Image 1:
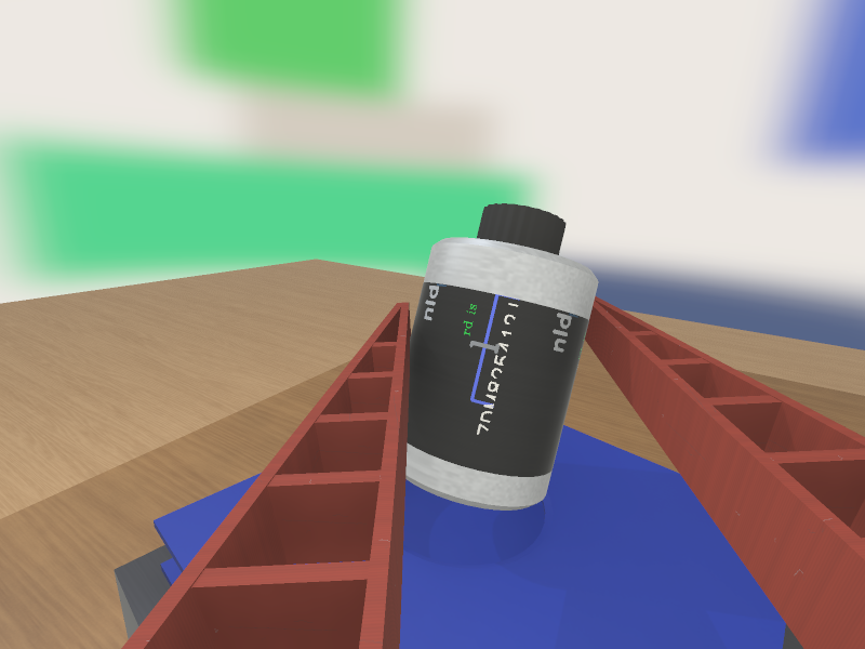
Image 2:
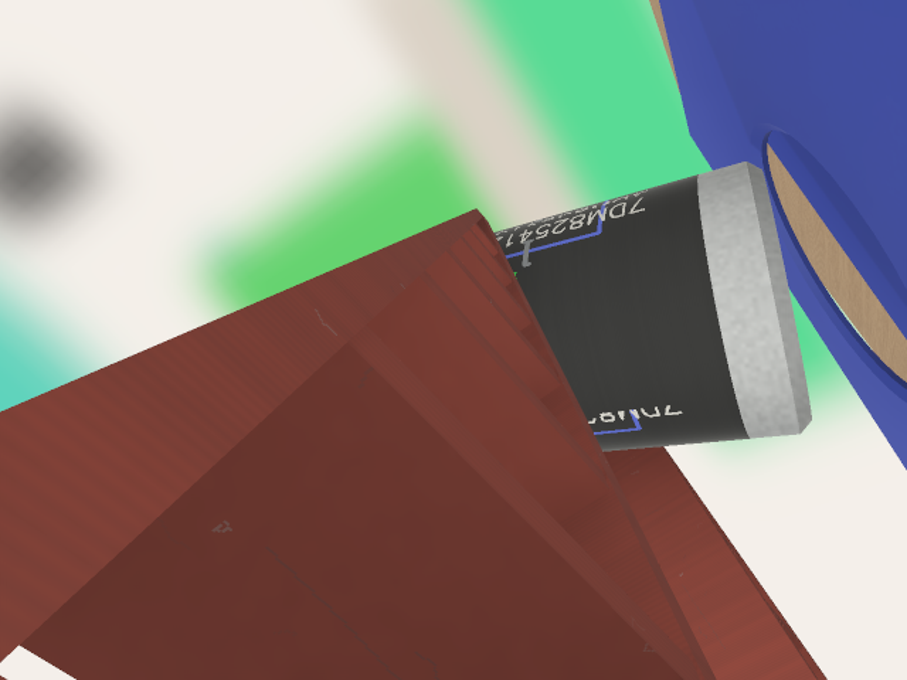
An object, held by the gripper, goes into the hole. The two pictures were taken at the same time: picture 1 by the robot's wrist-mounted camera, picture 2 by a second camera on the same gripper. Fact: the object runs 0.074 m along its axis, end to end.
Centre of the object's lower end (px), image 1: (462, 472)
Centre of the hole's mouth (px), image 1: (459, 493)
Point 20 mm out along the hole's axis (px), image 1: (465, 433)
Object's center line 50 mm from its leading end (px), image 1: (503, 301)
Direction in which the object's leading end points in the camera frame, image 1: [-0.23, 0.97, 0.03]
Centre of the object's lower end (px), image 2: (786, 294)
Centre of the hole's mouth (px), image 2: (832, 265)
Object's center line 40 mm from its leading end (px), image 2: (561, 335)
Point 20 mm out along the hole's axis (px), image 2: (716, 321)
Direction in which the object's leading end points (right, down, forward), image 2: [0.87, -0.17, -0.47]
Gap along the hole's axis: 0.84 cm
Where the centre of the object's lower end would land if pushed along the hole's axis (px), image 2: (837, 269)
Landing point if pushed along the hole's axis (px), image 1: (460, 497)
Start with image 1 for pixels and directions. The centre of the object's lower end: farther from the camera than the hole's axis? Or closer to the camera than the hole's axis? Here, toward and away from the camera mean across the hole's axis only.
Closer
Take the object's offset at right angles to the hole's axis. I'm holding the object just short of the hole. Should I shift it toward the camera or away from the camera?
I should shift it away from the camera.
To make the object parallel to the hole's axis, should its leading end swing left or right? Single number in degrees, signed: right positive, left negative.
+8
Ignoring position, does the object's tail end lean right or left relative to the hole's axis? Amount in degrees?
Right, 8°
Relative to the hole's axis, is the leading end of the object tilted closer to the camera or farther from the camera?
Closer
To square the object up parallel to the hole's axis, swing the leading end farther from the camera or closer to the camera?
Farther
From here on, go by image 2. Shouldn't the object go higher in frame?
Yes
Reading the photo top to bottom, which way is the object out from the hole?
Toward the bottom
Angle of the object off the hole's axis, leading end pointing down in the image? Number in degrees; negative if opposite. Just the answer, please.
+17
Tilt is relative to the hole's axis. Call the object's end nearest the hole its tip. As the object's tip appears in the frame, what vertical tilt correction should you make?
Tip tilted up
